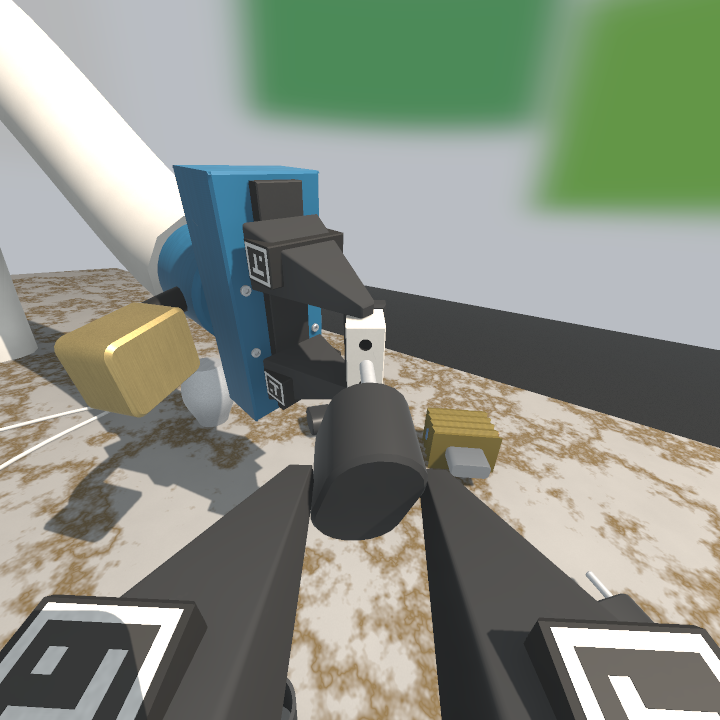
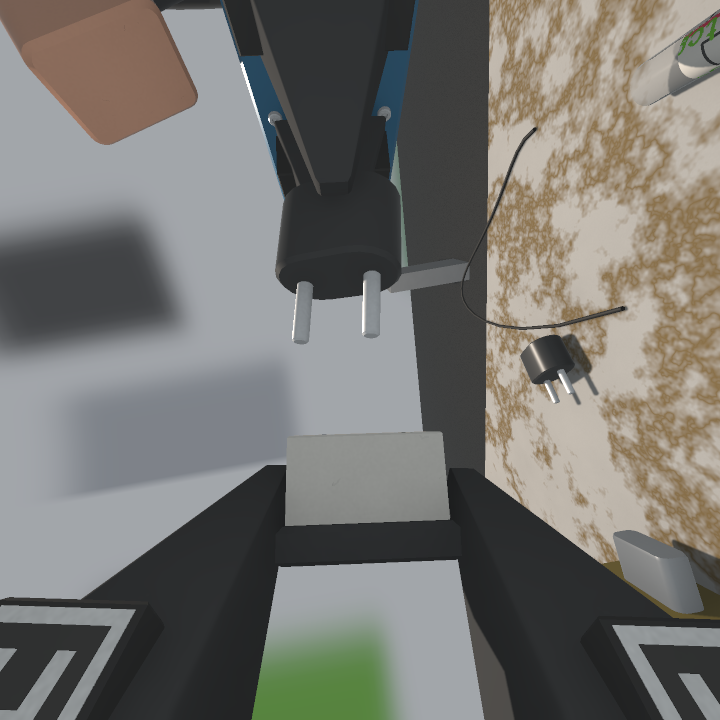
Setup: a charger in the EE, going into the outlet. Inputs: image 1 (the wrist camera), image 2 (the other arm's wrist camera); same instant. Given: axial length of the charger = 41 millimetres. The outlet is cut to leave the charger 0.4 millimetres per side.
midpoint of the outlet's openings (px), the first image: (365, 365)
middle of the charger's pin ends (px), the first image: (356, 387)
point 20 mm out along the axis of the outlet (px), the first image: (366, 397)
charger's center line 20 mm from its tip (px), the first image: (360, 434)
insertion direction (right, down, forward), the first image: [-0.01, -0.53, 0.85]
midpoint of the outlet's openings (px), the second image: (364, 433)
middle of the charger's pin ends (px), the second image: (334, 339)
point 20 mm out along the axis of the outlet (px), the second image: (361, 354)
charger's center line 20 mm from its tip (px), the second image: (338, 269)
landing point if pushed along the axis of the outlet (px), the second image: (335, 434)
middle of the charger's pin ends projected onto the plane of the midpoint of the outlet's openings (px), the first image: (356, 351)

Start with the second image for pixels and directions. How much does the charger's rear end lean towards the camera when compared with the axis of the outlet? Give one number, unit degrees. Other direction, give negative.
-3.4

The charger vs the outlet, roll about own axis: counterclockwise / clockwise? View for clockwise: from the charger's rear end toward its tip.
clockwise

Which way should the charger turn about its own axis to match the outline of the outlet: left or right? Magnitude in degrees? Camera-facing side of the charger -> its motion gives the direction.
18.8° right

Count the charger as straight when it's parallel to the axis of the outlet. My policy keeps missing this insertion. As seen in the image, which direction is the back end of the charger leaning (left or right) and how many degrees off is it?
Right, 3.4 degrees

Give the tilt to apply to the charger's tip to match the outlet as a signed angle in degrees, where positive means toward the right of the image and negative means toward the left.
+3.4°

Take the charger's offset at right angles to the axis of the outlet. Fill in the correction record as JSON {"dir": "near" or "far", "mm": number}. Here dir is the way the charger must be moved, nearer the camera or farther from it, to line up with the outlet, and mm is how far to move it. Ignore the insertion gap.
{"dir": "far", "mm": 3.4}

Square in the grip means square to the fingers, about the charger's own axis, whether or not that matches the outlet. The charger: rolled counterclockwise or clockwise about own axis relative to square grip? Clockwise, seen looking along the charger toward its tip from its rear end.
clockwise
